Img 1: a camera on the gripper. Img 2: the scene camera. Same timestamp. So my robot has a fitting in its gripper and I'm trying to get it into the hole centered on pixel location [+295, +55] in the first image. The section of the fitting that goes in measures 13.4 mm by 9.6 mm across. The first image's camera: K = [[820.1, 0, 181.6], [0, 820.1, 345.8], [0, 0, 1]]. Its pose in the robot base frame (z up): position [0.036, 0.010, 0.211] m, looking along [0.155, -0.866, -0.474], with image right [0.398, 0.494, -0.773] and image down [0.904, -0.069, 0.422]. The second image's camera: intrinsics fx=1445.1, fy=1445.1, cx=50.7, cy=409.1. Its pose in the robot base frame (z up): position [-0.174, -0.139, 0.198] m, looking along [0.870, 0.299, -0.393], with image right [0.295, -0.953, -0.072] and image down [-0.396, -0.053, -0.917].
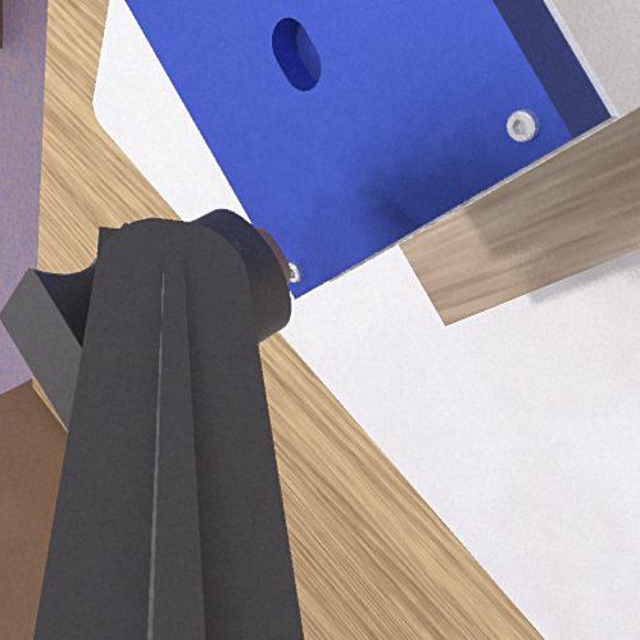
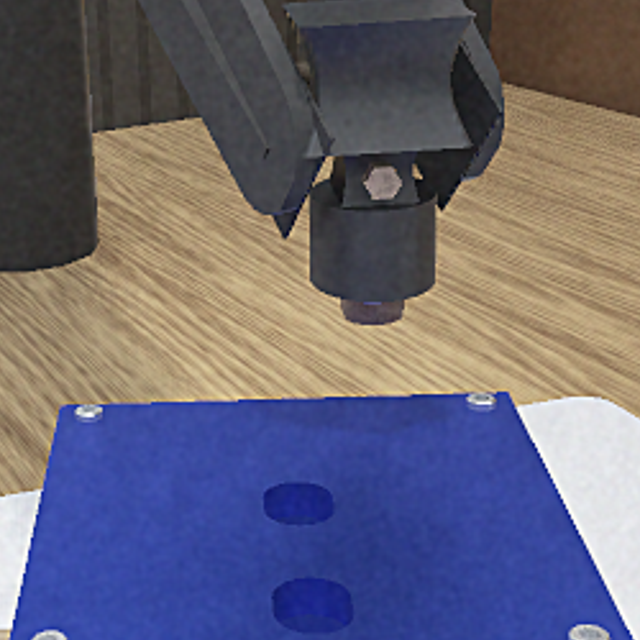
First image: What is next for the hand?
Shift the fitting 32.9 mm toward the top of the picture and 7.0 mm nearer to the camera. Then push it straight in.

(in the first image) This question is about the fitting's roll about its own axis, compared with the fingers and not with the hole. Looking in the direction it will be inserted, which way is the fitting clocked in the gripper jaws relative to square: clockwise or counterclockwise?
Clockwise

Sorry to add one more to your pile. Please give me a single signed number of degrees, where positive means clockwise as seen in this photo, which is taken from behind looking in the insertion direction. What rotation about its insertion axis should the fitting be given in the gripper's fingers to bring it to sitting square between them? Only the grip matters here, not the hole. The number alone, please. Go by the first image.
-23

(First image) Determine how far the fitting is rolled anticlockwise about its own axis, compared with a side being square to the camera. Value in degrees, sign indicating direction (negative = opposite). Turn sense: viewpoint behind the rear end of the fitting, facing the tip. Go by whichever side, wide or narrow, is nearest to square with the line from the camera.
5
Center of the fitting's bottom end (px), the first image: (268, 258)
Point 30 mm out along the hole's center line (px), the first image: (172, 99)
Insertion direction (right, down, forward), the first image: [0.77, -0.42, 0.47]
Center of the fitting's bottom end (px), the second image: (371, 312)
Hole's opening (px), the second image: (298, 503)
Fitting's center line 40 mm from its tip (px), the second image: (372, 63)
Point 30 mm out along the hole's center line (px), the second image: (297, 314)
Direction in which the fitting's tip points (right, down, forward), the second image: [0.08, 0.93, 0.36]
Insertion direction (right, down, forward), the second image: [0.07, 0.92, 0.39]
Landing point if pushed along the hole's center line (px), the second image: (370, 417)
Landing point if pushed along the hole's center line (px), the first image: (335, 223)
